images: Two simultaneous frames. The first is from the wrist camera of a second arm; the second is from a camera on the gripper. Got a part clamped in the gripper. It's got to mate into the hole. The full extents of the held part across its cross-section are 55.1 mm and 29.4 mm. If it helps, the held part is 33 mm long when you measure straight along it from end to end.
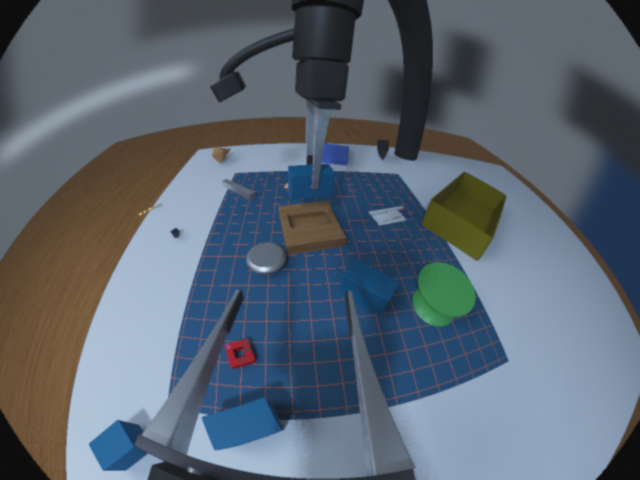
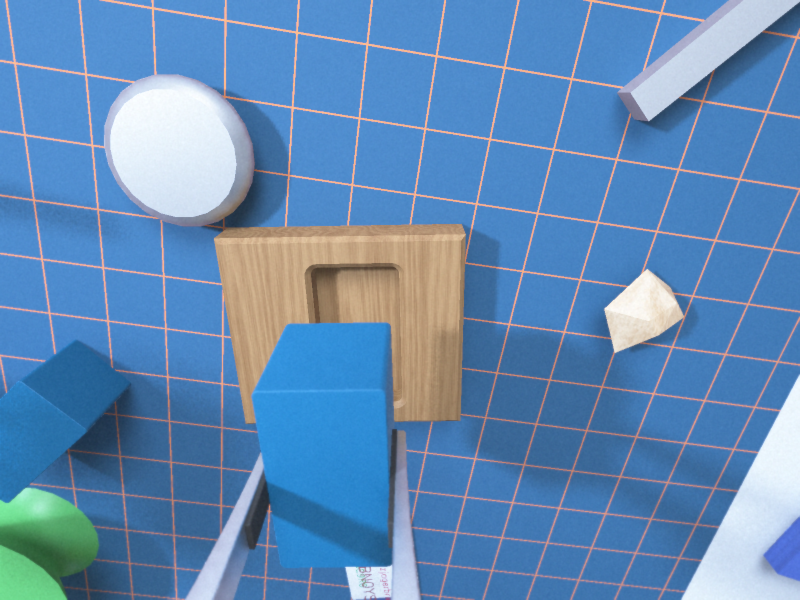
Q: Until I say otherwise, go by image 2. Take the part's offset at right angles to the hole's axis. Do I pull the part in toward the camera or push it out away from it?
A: Push it out away from the camera, 1.1 mm.
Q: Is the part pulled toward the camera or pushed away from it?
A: pulled
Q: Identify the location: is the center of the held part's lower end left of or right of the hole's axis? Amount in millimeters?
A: 0.3 mm left
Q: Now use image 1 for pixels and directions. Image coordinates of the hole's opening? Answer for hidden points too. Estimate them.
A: [309, 218]
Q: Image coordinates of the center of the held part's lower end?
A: [309, 191]
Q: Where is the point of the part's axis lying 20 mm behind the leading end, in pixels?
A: [310, 178]
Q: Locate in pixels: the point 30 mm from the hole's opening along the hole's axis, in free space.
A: [310, 200]
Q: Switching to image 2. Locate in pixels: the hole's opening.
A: [358, 340]
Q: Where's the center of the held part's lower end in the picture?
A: [344, 405]
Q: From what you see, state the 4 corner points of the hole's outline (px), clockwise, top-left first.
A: [309, 269], [398, 268], [402, 404], [322, 405]
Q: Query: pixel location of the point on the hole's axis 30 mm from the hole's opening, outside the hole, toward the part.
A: [349, 383]
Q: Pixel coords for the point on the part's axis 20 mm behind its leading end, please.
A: [335, 450]
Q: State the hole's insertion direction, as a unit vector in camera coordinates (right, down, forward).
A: [0.00, -0.39, 0.92]
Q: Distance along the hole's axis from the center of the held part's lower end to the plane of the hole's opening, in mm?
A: 44.0 mm
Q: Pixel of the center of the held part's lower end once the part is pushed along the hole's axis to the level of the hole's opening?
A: [358, 338]
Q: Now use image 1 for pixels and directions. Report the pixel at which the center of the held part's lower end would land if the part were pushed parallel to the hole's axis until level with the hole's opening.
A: [309, 218]
